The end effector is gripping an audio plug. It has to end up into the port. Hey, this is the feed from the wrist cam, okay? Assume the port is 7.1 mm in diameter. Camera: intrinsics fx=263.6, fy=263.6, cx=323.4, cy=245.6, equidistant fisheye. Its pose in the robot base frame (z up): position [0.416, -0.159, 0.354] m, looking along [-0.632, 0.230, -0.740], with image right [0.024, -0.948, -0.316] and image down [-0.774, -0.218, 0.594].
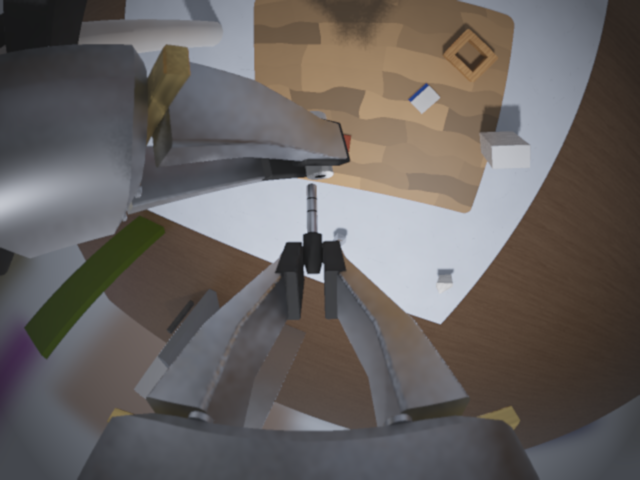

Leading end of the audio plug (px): (311, 184)
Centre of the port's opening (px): (320, 176)
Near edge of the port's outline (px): (320, 174)
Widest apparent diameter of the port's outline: 12 px
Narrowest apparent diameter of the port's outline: 3 px
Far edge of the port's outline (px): (320, 177)
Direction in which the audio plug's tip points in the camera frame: [-0.03, -0.99, 0.17]
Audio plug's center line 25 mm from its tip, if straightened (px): (317, 226)
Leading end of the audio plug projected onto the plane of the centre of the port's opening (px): (310, 179)

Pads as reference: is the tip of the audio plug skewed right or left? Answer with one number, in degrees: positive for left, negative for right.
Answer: 0

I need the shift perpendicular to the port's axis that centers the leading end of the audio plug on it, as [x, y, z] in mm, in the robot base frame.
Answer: [2.7, -6.0, -0.2]

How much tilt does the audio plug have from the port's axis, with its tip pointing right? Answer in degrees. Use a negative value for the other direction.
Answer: 7

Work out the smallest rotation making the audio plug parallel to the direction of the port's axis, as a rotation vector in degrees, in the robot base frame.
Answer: [6, -11, 1]

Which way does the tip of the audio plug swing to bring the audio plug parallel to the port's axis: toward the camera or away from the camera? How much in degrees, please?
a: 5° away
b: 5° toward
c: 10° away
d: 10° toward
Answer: d

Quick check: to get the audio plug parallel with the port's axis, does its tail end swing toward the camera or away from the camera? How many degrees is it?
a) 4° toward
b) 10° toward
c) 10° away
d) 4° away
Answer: c

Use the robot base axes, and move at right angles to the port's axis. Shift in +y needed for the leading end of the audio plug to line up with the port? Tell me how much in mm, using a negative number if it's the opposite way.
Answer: -6.0

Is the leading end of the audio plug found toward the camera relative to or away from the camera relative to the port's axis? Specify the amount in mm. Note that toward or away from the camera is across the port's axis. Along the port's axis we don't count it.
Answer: Can't tell exactly from this view: somewhere between 0.0 mm and 10.0 mm away. A closer look or another angle would help.
